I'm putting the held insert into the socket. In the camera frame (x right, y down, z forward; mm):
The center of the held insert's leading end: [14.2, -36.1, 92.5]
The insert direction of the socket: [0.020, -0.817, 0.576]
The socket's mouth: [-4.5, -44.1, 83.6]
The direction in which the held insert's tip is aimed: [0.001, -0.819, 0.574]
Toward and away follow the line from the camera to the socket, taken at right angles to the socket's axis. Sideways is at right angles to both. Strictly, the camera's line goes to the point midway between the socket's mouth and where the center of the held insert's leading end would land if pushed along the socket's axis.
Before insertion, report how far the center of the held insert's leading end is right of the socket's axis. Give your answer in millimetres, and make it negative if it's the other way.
17.9

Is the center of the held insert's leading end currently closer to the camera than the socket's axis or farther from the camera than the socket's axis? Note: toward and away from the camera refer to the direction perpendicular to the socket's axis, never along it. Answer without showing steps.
Farther

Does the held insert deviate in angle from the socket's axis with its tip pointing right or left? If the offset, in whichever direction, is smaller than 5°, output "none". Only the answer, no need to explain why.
none
